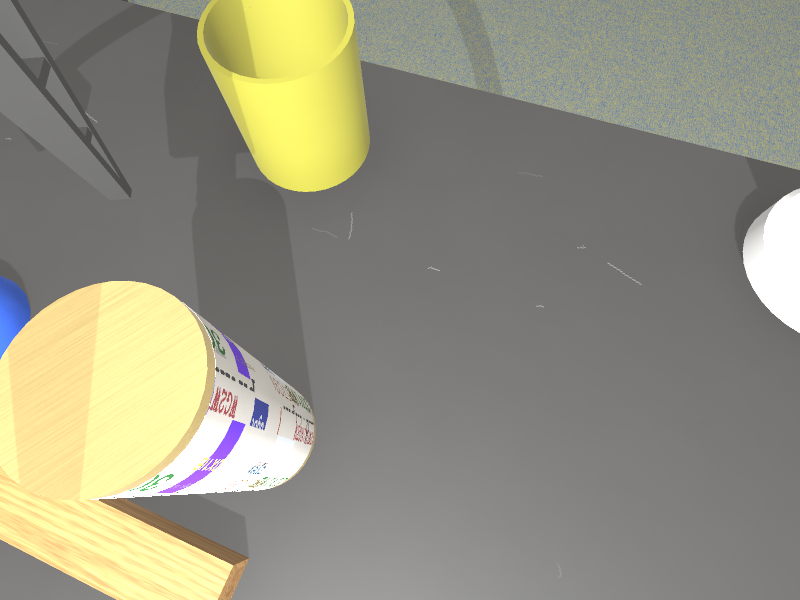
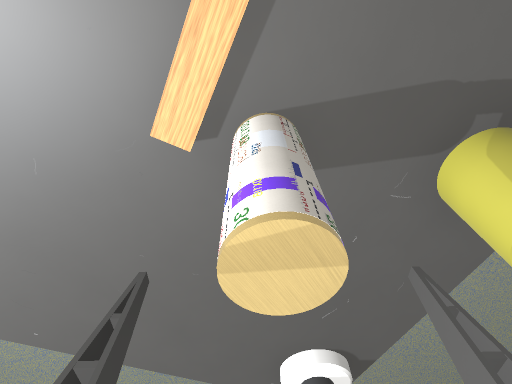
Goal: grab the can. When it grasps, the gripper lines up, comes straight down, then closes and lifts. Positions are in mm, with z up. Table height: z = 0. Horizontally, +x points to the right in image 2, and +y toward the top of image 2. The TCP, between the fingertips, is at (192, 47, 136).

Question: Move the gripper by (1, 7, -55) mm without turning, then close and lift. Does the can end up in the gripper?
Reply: Yes
